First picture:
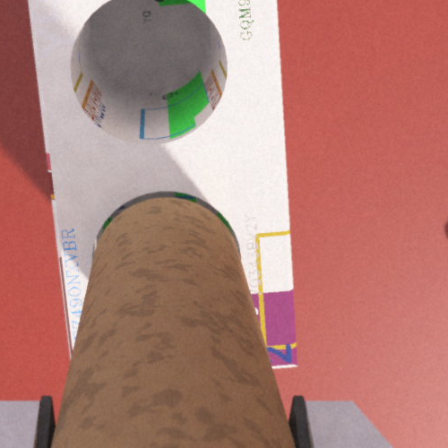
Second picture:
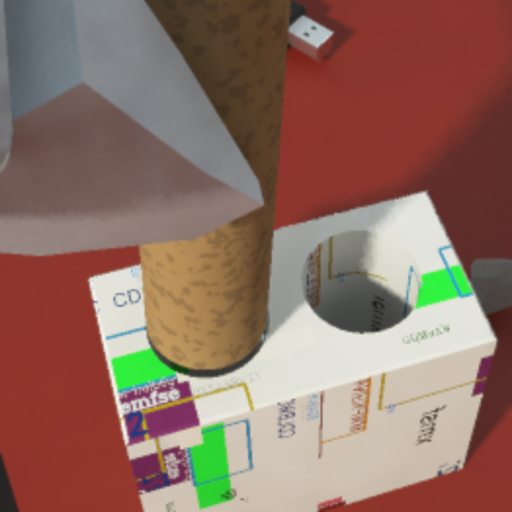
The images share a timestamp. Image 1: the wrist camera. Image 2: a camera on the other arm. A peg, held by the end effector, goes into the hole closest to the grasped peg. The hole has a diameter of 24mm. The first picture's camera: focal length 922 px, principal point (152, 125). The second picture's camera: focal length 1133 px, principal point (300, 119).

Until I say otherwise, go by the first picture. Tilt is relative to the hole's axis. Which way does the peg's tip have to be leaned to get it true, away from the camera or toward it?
Toward
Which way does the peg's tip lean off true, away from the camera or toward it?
Away
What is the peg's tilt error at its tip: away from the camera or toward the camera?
The tip is off by 3.6° away from the camera.
